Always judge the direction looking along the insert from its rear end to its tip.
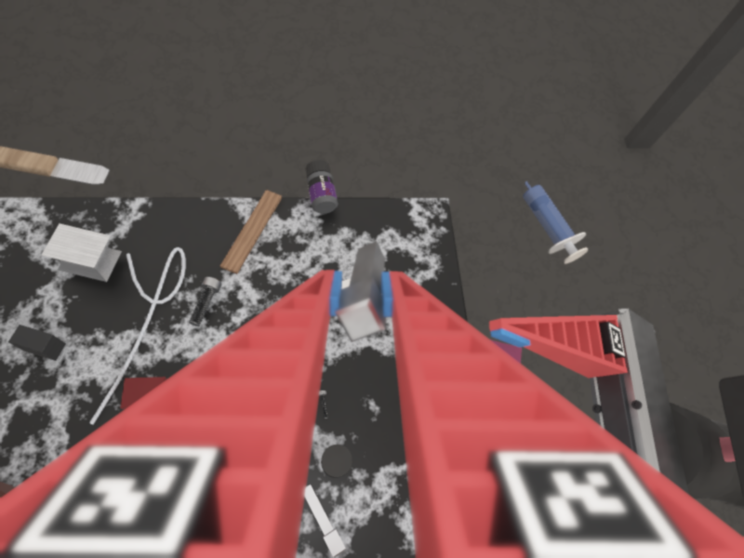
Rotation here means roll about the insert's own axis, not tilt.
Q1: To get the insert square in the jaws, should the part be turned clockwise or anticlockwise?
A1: clockwise
